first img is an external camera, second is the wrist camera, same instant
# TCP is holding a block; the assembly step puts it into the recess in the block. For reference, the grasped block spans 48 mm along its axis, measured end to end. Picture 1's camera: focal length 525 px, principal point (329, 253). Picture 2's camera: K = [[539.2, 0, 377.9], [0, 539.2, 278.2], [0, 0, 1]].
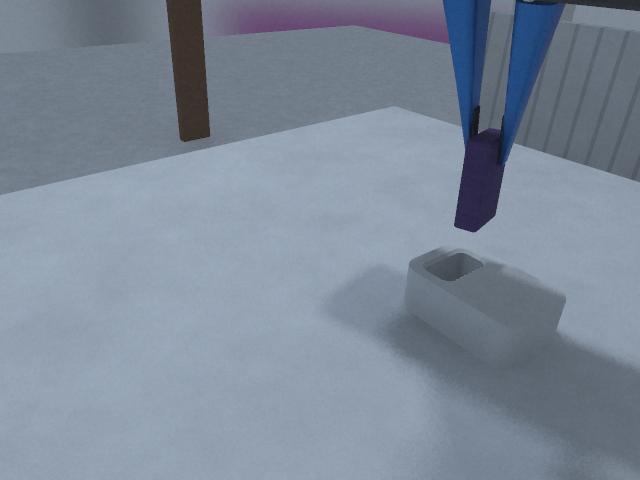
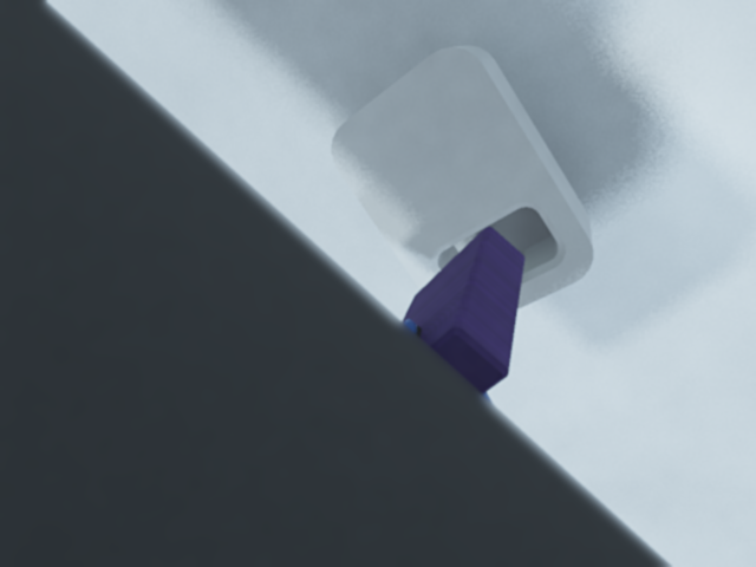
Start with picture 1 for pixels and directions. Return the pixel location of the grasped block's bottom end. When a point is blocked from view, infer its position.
(474, 221)

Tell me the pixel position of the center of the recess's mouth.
(455, 263)

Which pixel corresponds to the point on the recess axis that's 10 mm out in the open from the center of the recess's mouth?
(458, 249)

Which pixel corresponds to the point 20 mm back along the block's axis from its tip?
(480, 187)

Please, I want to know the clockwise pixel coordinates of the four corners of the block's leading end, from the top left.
(455, 227), (475, 211), (493, 216), (474, 232)

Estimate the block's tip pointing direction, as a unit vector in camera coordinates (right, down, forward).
[-0.03, 0.89, 0.46]

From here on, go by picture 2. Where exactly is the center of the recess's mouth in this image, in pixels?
(494, 257)

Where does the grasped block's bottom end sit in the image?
(467, 277)

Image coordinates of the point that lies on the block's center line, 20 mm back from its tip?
(453, 318)

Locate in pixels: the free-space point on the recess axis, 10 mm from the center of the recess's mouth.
(490, 270)

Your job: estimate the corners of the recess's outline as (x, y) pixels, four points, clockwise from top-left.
(430, 259), (531, 203), (564, 256), (462, 306)

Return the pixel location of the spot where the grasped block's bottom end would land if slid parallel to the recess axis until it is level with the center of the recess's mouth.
(483, 238)

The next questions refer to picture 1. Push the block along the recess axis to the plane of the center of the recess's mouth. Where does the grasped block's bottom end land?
(464, 269)

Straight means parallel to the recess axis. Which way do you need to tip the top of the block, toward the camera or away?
toward

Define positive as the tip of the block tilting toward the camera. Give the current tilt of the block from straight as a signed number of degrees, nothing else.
3

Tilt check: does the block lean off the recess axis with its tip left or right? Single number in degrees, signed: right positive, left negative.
2

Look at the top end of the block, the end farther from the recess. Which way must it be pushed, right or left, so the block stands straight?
Right

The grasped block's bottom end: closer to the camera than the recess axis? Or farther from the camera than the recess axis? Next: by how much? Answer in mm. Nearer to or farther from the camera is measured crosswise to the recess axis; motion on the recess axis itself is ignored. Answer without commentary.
4 mm closer

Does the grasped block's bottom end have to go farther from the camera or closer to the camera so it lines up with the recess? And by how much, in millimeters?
4 mm farther

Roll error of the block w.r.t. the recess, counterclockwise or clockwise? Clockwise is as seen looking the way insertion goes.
Counterclockwise

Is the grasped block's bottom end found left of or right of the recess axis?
Right

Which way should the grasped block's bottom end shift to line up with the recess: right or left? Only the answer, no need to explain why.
Left

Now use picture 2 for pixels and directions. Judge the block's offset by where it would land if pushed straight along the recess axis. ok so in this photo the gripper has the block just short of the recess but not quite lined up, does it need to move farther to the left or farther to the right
farther to the right

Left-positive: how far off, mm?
5 mm
